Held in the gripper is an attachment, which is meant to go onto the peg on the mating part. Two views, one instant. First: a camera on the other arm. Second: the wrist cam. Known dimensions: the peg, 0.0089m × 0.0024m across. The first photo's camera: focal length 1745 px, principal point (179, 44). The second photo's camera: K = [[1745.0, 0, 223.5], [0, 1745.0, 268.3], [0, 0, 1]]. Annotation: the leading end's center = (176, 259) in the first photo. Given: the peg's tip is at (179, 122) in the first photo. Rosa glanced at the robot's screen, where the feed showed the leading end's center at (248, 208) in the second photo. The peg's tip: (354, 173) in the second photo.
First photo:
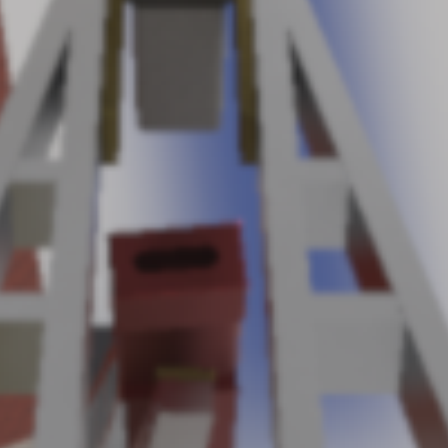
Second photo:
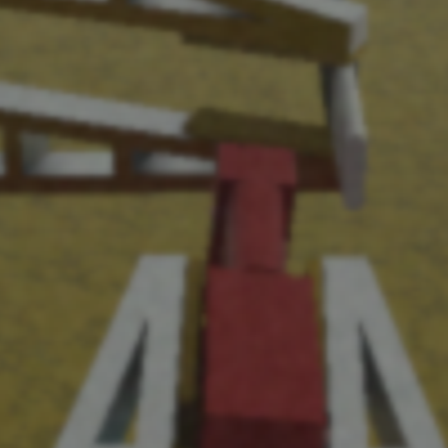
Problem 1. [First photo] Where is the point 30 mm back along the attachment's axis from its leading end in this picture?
(177, 366)

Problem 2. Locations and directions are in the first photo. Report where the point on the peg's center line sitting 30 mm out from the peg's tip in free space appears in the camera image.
(179, 247)

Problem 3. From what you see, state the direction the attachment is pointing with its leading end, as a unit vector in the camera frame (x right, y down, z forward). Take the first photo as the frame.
[0.00, -0.53, -0.85]

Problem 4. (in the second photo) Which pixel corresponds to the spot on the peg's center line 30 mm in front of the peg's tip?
(376, 305)

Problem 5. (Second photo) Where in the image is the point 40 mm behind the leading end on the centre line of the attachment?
(254, 412)

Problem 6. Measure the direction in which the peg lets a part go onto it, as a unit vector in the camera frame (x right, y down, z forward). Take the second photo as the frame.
[0.00, -0.45, 0.89]

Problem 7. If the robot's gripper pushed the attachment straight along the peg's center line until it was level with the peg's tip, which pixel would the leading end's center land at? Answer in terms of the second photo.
(247, 175)

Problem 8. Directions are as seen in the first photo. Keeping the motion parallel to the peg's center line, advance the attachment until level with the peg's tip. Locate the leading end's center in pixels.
(176, 222)

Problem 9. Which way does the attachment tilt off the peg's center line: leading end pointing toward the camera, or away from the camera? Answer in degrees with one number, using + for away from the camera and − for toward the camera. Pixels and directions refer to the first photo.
0

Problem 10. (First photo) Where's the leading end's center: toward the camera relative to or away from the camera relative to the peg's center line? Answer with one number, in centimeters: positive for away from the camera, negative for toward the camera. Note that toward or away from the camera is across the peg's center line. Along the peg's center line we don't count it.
-1.14

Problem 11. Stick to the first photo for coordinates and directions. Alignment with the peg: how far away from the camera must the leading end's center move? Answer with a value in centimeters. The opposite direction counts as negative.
1.14

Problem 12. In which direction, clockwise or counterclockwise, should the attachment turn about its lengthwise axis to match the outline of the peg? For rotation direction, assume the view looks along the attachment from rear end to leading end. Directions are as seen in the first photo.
Counterclockwise

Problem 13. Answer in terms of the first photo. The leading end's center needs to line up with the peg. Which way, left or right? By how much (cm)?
Right, 0.03 cm

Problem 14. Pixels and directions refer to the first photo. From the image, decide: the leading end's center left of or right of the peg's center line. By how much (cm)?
Left, 0.03 cm
